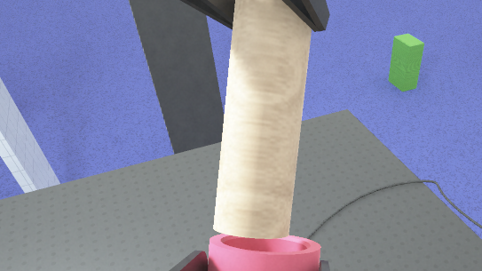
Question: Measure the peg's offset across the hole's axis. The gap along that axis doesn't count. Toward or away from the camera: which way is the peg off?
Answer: Toward the camera
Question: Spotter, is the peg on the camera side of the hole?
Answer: Yes
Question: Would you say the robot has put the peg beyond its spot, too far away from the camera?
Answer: No
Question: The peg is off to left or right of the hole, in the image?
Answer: Left
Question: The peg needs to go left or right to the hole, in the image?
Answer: Right
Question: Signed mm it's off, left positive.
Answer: 5 mm
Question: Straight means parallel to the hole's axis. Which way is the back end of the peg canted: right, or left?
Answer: It's canted right.
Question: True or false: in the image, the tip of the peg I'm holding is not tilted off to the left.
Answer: False
